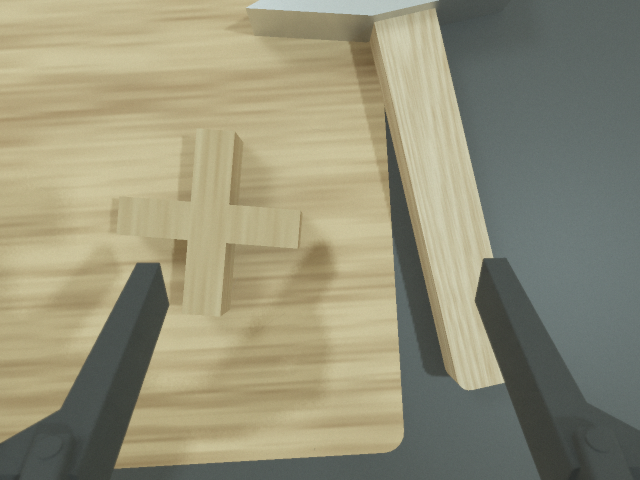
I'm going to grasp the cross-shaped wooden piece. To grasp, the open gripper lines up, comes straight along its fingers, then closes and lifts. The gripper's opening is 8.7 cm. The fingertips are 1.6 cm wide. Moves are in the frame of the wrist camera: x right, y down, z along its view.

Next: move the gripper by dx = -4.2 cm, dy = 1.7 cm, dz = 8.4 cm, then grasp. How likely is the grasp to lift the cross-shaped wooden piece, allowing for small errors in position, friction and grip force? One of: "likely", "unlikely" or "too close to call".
likely

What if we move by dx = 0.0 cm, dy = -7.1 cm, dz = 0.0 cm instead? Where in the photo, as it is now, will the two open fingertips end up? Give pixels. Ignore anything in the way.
[164, 29] and [478, 25]

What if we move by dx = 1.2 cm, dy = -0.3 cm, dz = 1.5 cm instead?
[219, 269] and [504, 266]
